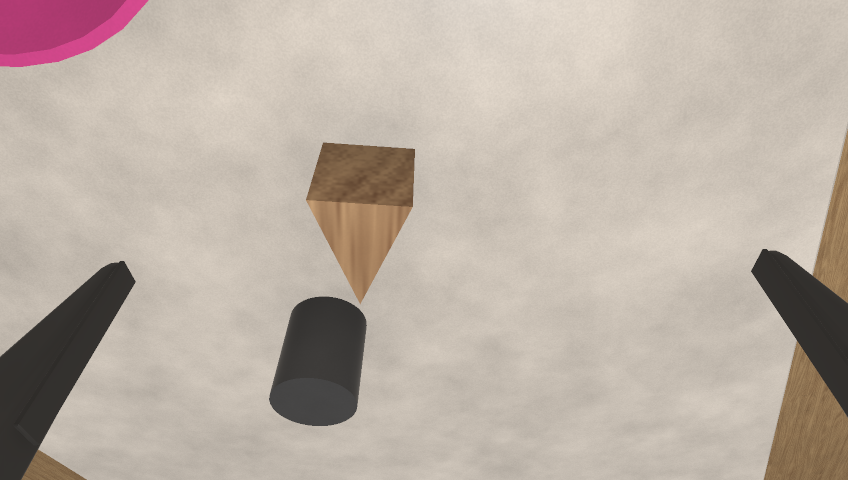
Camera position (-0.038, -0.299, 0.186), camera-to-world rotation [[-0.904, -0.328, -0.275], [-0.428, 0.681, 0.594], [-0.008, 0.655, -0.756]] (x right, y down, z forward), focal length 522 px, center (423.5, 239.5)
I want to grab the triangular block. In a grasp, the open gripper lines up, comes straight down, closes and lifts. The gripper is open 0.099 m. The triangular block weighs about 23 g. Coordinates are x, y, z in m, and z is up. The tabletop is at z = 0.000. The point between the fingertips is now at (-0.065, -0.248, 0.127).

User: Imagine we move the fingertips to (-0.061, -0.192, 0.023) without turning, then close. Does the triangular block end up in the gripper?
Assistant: No.

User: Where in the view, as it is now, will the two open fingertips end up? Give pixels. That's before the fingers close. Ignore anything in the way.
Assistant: (226, 170) and (491, 164)

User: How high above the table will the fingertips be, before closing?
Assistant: 0.023 m
